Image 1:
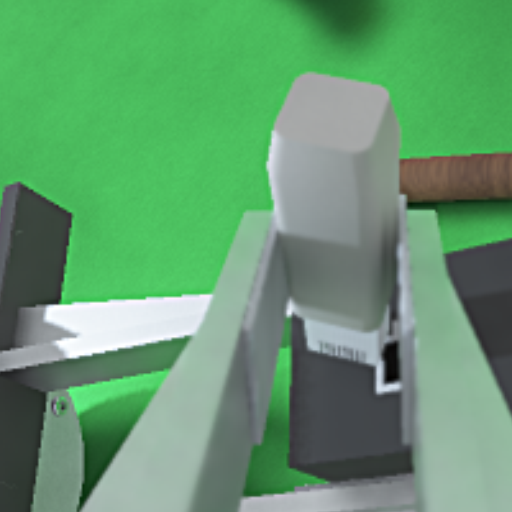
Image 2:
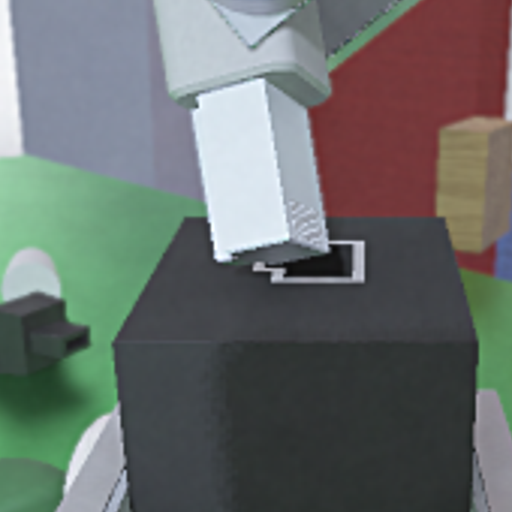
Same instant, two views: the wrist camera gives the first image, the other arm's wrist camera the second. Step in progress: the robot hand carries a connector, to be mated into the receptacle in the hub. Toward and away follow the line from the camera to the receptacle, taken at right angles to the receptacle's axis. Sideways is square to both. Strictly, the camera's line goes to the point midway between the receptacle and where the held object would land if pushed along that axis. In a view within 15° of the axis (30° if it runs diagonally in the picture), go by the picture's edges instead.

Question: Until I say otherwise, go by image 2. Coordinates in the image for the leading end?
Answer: (279, 253)
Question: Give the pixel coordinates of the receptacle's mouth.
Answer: (320, 260)
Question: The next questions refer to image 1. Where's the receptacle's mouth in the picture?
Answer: (416, 358)
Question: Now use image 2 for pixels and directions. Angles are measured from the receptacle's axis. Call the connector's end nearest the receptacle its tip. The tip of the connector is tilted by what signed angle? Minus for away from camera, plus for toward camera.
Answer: +26°
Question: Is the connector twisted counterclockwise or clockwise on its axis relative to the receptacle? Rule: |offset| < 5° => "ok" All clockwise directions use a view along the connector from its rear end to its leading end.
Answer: Clockwise
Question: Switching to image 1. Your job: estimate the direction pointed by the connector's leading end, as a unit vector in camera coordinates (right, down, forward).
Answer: [0.03, 0.57, 0.82]
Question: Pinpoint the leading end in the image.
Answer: (348, 340)
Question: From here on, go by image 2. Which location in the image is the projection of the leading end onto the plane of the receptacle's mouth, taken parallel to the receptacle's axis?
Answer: (280, 291)
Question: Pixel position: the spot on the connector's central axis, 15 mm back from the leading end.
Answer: (253, 100)
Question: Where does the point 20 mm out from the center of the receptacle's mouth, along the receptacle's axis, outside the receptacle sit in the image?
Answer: (316, 64)
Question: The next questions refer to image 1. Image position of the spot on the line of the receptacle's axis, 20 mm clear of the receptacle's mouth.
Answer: (359, 317)
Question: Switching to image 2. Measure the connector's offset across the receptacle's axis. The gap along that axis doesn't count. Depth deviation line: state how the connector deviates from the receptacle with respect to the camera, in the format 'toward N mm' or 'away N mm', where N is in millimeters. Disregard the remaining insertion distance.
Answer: toward 9.9 mm
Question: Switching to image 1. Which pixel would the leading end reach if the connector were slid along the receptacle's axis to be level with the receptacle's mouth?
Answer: (359, 347)
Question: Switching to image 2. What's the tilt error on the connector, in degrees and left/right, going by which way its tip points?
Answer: 8° right
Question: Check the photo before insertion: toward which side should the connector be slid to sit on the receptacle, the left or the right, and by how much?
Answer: The right, 4.1 mm
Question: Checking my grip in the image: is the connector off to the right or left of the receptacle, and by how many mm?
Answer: Left, 4.1 mm
